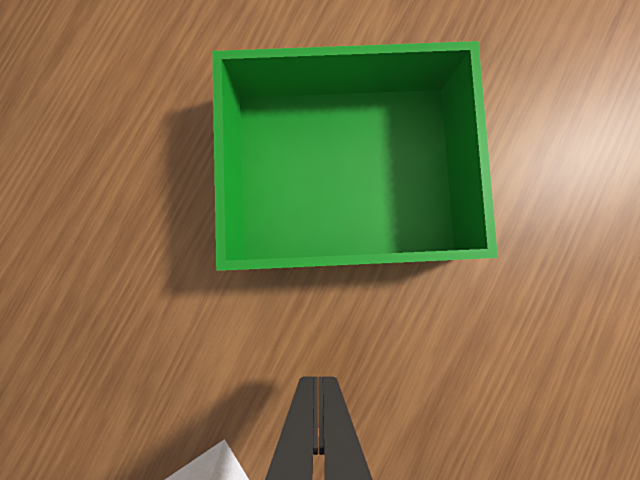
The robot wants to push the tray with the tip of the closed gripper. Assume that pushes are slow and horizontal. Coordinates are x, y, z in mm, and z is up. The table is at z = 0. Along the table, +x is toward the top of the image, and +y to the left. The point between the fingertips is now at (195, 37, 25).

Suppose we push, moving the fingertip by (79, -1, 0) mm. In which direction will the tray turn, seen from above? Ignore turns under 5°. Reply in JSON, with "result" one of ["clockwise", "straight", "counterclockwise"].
{"result": "clockwise"}

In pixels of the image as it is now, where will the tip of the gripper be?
(321, 200)

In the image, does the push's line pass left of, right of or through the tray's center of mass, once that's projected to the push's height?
Left of it
